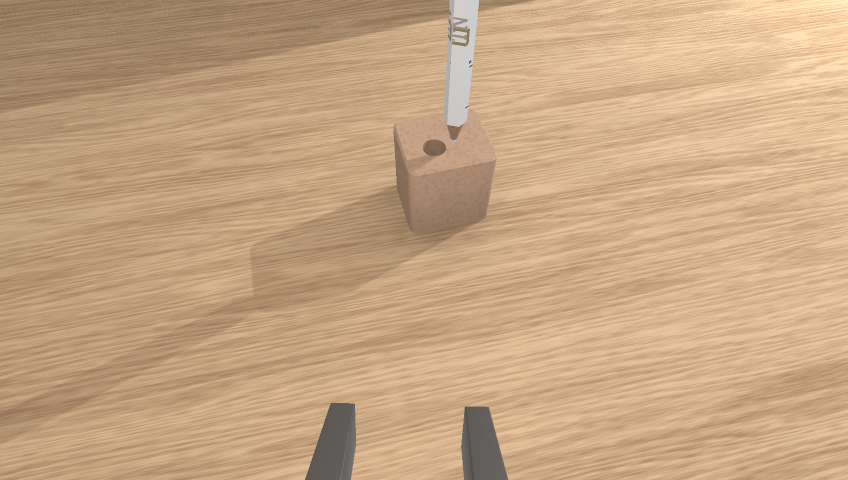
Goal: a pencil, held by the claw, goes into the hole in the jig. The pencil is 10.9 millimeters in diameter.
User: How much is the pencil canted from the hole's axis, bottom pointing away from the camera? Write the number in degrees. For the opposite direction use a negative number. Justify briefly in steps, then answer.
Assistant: Bottom at [453, 143]
50 mm back along its center line: [460, 52]
If it were straight, that would be at [459, 52]
The difference has a component of 0.1 px towards the camera
At about 1.51 px/mm, that's 0.1 / 1.51 = 0.1 mm
Its rear end leans asin(0.1 / 50) = 0° that way
Answer: 0

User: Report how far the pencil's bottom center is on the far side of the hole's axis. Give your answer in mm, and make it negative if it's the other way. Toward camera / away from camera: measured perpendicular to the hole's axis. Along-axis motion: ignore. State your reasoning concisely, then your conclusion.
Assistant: Bottom at [453, 143], hole at [434, 147]
Gap along the axis ≈ 2.0 mm
Pushed straight in, it lands at [453, 146]
Its miss has a component of 2.0 px away from the camera
Scale that way ≈ 1.47 px/mm
Offset = 2.0 / 1.47 = 1.4 mm
Answer: 1.4

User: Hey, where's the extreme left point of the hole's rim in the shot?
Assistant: [422, 147]

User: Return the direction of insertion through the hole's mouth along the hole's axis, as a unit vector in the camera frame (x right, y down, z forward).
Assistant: [0.00, 0.57, 0.82]

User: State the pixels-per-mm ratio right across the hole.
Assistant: 2.1

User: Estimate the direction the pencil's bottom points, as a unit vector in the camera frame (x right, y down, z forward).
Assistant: [-0.01, 0.57, 0.82]
